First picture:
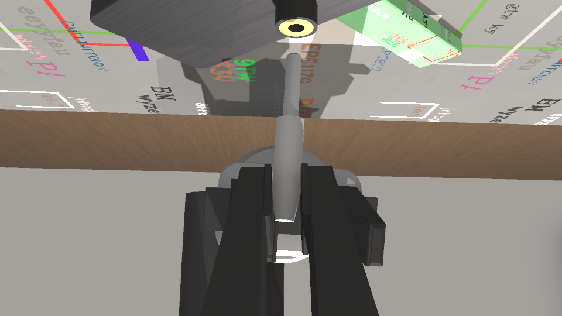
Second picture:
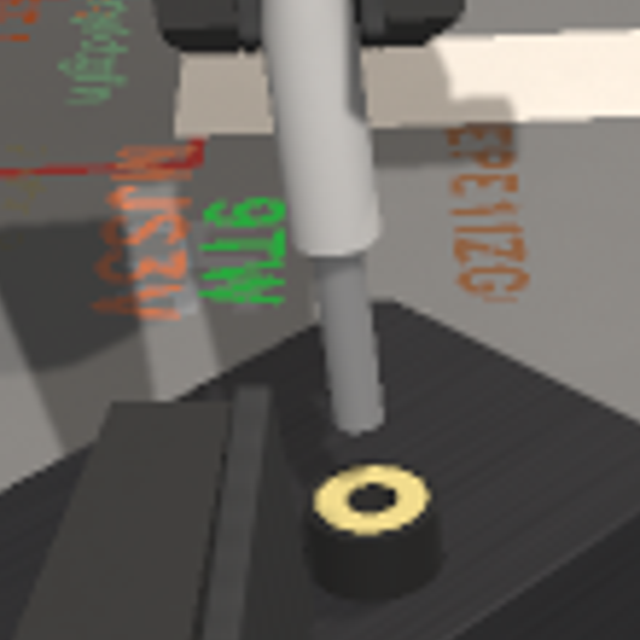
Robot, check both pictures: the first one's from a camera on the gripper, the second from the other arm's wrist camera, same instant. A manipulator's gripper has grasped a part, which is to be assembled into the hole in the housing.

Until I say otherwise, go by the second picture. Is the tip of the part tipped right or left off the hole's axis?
right
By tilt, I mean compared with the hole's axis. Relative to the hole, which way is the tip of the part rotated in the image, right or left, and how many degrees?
Right, 2.6 degrees
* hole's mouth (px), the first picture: (296, 28)
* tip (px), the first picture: (294, 55)
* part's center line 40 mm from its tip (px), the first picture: (285, 205)
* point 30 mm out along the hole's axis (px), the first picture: (295, 136)
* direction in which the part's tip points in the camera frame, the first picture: [0.06, -0.97, 0.24]
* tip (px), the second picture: (359, 424)
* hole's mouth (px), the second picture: (371, 499)
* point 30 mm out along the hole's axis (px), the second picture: (348, 182)
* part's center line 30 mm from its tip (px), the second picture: (317, 94)
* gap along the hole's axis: 7.7 mm
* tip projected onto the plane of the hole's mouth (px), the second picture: (365, 501)
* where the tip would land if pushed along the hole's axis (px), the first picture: (294, 28)
